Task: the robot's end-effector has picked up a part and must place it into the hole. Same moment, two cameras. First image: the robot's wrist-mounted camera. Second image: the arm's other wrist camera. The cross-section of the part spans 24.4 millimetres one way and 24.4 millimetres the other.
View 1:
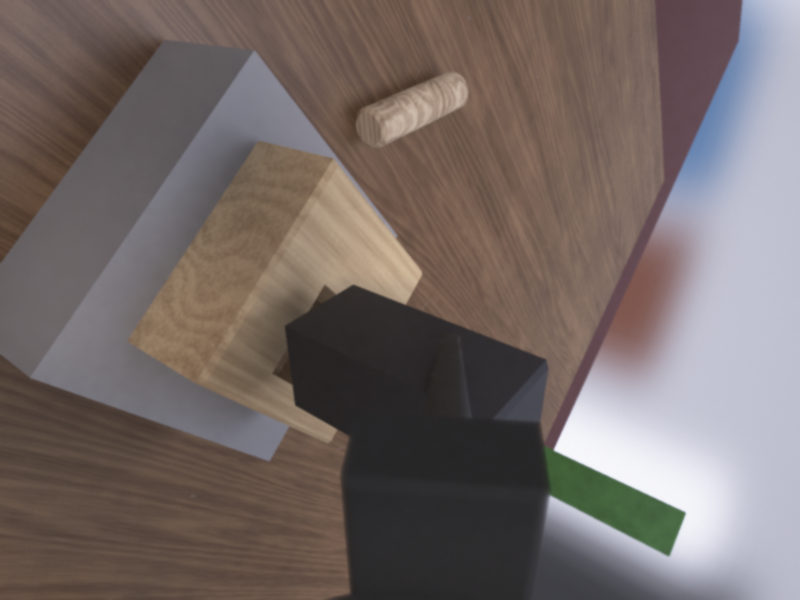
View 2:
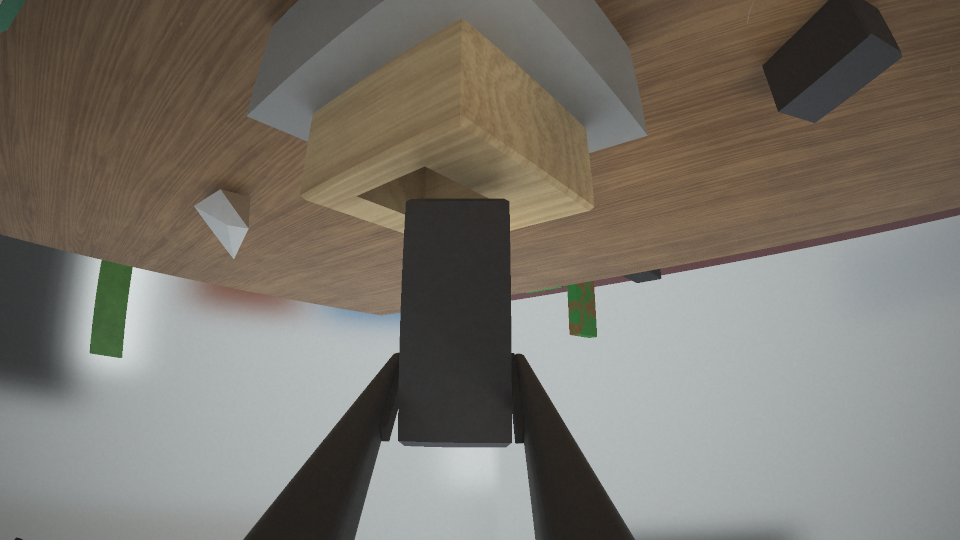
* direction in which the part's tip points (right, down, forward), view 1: [-0.80, -0.31, 0.52]
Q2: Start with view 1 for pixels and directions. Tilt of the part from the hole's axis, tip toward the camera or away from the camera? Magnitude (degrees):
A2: toward, 0.8 degrees
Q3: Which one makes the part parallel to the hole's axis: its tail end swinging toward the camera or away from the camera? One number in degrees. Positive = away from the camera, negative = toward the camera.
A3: -0.8
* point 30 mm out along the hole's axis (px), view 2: (421, 301)
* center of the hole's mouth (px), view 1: (324, 346)
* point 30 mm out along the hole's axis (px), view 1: (407, 386)
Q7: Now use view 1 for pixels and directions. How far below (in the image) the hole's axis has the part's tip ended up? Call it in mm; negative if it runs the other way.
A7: -1
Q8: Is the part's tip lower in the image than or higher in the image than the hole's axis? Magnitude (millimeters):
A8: higher, 1 mm
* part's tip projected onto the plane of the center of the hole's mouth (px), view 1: (296, 330)
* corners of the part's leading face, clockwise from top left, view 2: (411, 198), (504, 198), (500, 229), (422, 229)
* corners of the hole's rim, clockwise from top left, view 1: (324, 284), (368, 323), (324, 403), (272, 373)
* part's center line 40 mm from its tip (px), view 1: (451, 404)
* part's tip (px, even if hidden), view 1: (321, 342)
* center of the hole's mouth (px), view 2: (424, 197)
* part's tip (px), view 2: (459, 214)
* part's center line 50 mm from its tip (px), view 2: (457, 413)
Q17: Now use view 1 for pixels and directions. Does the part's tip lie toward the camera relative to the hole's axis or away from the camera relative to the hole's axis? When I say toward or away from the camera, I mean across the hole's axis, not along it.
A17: toward
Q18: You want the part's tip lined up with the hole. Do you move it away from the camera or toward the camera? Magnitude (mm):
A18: away, 14 mm
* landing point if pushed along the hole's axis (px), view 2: (459, 182)
